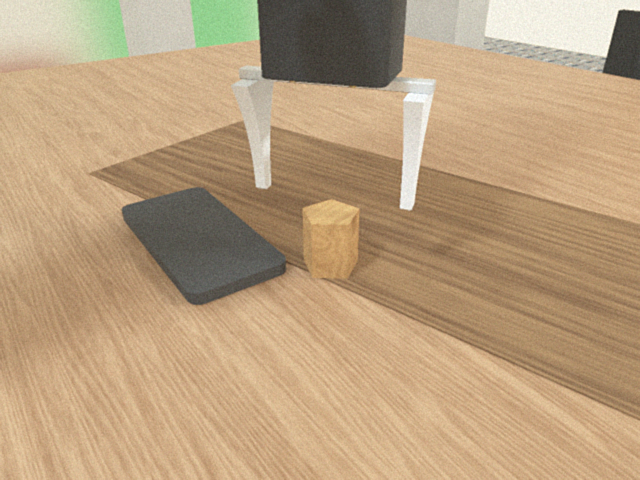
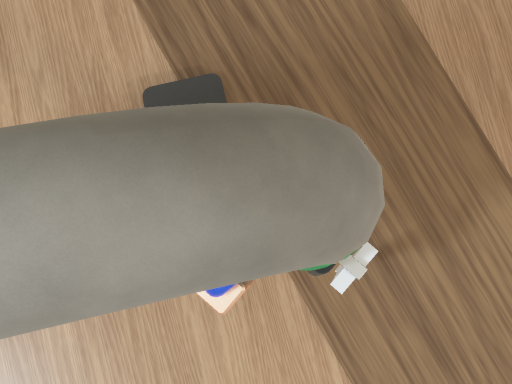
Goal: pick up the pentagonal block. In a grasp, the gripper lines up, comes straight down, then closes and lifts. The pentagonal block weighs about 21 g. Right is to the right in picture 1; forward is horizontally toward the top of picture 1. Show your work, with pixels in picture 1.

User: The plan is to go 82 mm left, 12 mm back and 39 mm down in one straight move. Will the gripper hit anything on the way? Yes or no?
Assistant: Path of the gripper's tip: (332, 196) to (206, 259)
Height above the table: 49 mm to 10 mm
After 36 mm, a finger hits the pentagonal block at (351, 219).
Answer: Yes
